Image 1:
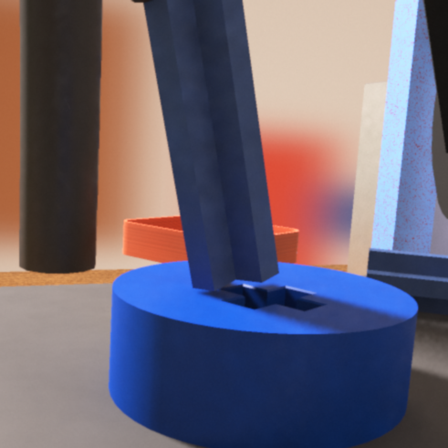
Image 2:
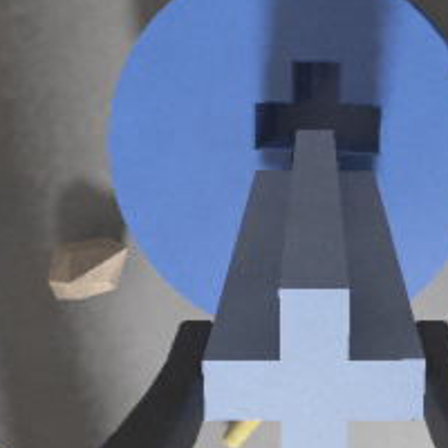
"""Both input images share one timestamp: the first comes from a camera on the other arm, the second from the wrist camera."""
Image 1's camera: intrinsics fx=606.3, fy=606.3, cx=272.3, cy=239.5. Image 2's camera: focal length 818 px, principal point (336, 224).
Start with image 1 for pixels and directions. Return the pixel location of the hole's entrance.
(271, 296)

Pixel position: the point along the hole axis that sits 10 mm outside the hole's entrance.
(273, 273)

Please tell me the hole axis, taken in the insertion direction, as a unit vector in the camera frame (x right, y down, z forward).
[-0.07, 0.99, 0.15]

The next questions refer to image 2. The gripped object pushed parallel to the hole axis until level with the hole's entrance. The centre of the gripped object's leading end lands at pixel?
(318, 185)

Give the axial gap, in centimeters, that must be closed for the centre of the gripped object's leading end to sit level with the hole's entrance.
0.6 cm

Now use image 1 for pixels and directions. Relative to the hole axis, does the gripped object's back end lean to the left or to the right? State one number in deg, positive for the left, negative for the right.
11.8

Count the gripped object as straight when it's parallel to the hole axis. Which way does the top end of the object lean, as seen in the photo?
Left

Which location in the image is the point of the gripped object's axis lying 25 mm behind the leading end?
(225, 219)

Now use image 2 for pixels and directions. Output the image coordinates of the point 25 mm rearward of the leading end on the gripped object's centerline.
(314, 209)

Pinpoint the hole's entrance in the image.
(315, 127)

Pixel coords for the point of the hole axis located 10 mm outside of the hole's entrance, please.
(309, 130)

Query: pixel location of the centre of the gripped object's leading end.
(314, 188)

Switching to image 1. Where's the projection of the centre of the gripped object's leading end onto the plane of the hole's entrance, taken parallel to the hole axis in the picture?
(233, 287)

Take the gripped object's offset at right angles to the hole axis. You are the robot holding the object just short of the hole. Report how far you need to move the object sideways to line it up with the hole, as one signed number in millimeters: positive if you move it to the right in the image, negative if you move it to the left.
+17 mm

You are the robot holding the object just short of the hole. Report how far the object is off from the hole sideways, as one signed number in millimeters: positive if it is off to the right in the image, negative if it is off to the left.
-17 mm

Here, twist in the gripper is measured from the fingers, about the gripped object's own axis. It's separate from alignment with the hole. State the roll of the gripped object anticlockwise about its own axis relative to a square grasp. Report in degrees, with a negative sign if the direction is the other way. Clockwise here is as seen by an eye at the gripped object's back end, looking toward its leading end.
0.1

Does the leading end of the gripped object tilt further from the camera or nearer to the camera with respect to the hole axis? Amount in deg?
further, 6.3 deg

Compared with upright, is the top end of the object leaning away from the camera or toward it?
toward

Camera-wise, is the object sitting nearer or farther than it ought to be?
farther

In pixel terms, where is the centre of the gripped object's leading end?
(234, 273)

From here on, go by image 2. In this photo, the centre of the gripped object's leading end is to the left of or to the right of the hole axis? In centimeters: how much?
right, 0.1 cm

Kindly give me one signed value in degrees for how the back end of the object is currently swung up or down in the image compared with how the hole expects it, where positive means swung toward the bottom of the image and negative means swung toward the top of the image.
+5.8°

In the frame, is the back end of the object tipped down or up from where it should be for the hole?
down
